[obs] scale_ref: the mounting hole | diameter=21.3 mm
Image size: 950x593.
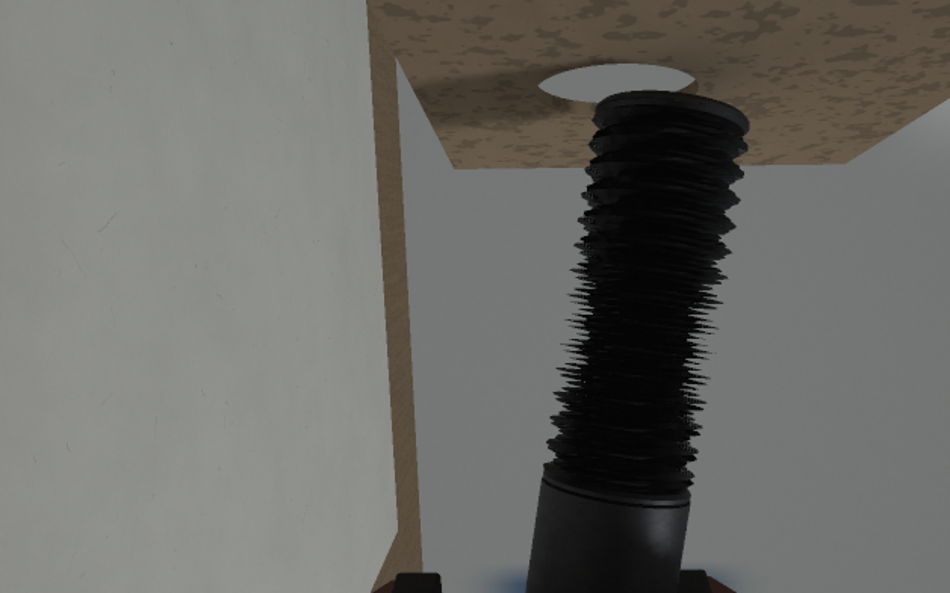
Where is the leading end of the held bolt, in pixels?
[672, 113]
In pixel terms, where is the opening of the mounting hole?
[615, 92]
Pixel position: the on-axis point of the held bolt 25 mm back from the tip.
[642, 313]
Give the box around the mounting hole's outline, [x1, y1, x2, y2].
[535, 63, 698, 116]
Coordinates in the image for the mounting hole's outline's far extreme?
[618, 115]
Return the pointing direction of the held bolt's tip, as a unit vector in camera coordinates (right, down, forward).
[0.14, -0.99, -0.08]
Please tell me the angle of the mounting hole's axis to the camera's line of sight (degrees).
72.7
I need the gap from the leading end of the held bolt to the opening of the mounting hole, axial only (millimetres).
4.3
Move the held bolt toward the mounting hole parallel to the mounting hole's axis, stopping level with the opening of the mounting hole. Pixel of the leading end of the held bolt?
[672, 78]
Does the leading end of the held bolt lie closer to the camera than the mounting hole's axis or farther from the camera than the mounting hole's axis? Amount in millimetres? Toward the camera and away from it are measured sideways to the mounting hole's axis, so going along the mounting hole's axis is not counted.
4.3 mm closer
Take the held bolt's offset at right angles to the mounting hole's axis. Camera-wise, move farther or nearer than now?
Farther
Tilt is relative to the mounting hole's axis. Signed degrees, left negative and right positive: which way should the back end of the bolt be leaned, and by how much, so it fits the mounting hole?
+8.9°
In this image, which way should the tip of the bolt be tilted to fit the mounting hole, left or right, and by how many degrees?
Left, 8.9 degrees
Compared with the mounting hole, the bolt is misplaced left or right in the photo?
Right
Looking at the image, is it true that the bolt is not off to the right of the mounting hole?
No
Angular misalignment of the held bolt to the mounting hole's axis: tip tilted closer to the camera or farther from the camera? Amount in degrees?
0.6° closer
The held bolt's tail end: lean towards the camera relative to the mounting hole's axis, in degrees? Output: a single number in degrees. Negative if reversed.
-0.6
